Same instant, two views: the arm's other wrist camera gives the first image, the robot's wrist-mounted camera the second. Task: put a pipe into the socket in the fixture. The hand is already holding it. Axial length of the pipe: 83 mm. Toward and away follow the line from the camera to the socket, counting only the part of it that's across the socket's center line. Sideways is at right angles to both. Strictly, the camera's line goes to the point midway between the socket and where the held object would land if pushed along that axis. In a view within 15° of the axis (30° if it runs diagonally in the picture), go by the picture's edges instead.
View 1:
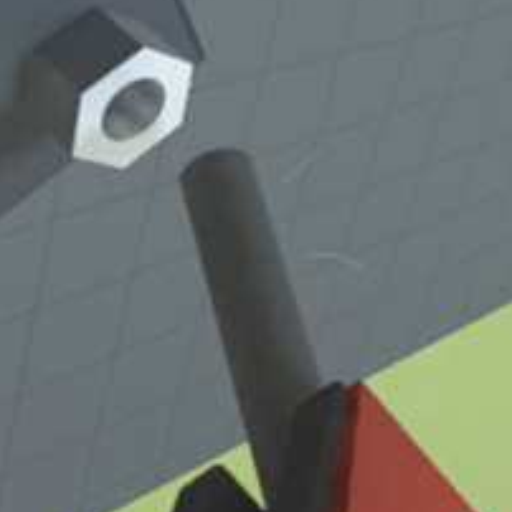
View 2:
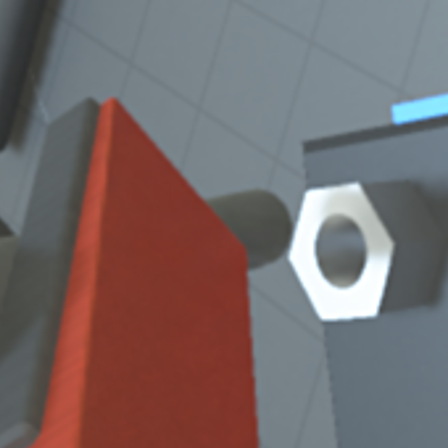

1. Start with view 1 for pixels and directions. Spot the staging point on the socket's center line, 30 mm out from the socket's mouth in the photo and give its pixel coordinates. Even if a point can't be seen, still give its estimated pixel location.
[294, 254]

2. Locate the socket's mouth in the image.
[134, 109]

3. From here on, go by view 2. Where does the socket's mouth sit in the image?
[340, 251]

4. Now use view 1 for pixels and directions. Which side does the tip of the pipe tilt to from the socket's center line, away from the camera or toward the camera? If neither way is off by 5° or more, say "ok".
Away

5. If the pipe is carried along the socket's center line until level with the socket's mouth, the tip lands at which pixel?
[155, 118]

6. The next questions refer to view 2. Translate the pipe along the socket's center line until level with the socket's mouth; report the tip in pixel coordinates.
[325, 220]

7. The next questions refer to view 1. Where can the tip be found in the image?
[217, 174]

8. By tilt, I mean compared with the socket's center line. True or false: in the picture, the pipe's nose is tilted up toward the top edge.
True

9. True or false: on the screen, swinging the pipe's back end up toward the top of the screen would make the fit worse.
False

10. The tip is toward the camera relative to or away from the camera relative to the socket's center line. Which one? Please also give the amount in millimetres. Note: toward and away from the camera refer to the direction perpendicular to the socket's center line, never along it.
Away, 4 mm

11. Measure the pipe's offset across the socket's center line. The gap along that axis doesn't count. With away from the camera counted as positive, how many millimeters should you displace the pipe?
-4 mm

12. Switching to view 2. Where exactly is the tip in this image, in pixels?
[257, 227]

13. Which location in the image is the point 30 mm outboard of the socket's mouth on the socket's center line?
[162, 274]

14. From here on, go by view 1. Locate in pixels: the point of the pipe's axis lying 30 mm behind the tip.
[279, 388]

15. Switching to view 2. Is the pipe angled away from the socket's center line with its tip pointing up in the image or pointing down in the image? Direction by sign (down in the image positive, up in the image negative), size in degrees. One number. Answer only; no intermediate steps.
-3.4

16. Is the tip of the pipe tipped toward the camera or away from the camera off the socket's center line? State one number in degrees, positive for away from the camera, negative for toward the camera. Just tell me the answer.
24.6

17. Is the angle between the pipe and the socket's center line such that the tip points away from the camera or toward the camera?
Away
